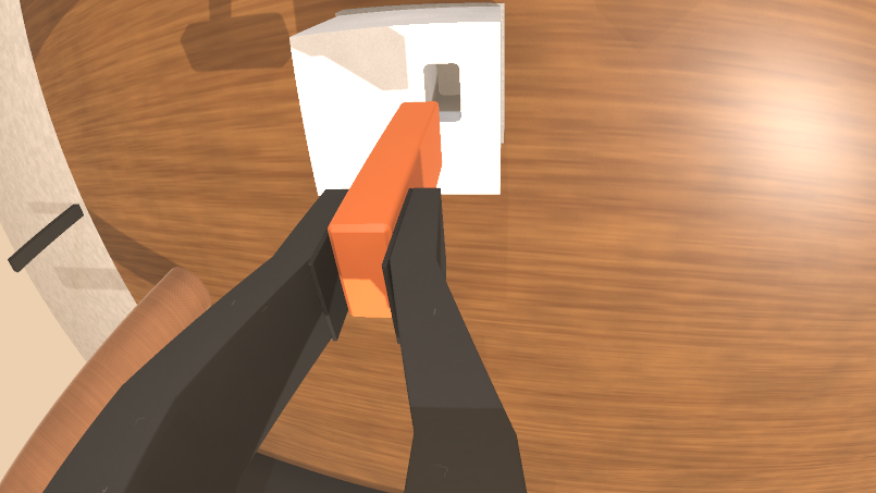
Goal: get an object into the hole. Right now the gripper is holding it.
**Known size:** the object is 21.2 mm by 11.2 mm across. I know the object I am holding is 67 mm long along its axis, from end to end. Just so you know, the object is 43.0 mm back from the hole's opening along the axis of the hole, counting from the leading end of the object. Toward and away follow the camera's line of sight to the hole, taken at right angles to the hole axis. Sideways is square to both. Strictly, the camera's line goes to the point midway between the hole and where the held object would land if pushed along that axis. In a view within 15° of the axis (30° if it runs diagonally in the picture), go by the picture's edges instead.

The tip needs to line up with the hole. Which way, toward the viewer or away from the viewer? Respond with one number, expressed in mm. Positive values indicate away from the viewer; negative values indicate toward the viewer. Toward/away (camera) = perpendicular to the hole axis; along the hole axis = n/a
0
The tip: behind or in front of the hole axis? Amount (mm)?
0 mm
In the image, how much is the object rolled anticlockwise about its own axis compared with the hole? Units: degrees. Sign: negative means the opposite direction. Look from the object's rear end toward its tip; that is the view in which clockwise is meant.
0
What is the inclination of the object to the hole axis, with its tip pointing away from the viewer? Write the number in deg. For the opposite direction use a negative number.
0
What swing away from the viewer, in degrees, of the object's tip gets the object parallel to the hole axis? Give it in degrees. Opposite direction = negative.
0
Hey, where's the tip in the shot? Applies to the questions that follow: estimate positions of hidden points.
[422, 134]
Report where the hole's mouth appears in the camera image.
[442, 93]
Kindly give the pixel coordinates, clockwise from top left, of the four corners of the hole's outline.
[422, 64], [459, 63], [461, 121], [426, 122]
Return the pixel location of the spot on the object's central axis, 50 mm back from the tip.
[386, 225]
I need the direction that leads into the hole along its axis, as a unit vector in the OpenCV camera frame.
[0.03, -0.58, 0.81]
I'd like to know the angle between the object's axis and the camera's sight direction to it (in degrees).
23°
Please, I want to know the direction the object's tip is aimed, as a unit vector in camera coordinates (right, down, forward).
[0.02, -0.58, 0.81]
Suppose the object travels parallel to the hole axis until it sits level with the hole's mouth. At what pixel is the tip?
[440, 93]
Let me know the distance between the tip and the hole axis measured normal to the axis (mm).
1 mm
